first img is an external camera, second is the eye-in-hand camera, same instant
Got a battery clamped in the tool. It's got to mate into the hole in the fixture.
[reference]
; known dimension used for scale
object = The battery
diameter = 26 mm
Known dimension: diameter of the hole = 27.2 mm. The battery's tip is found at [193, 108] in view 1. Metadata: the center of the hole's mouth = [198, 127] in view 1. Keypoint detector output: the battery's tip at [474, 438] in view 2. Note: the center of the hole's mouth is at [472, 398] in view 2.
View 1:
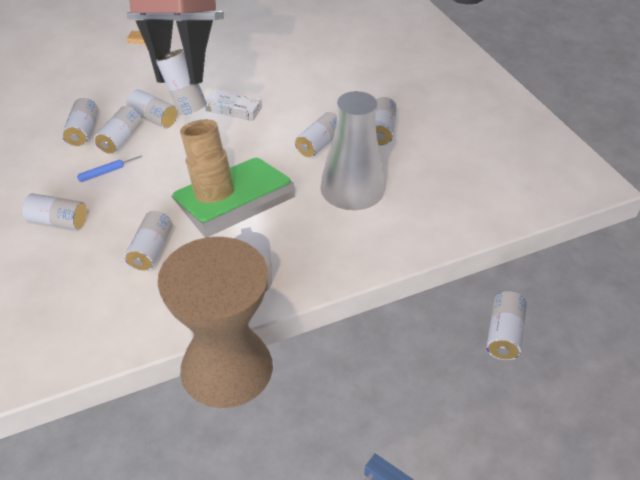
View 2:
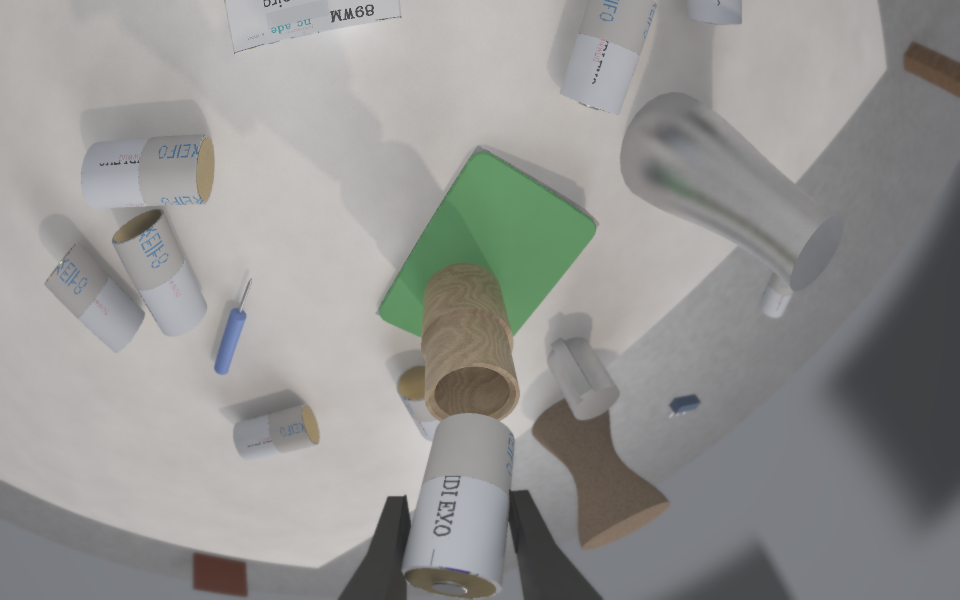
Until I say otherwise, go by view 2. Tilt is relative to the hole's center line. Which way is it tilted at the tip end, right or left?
right

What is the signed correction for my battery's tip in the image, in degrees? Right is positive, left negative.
-12°

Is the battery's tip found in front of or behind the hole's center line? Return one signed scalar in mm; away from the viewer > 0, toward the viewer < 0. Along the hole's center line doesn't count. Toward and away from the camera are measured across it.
-0.1
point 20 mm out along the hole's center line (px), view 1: [193, 107]
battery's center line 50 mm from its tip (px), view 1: [170, 54]
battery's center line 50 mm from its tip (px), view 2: [449, 585]
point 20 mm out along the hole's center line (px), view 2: [476, 442]
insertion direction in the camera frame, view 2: [-0.08, -0.54, 0.84]
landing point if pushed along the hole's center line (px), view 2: [470, 398]
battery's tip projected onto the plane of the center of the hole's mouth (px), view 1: [198, 127]

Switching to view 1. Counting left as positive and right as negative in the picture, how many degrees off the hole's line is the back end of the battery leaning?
9°

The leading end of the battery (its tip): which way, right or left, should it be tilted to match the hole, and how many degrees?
Left, 9°
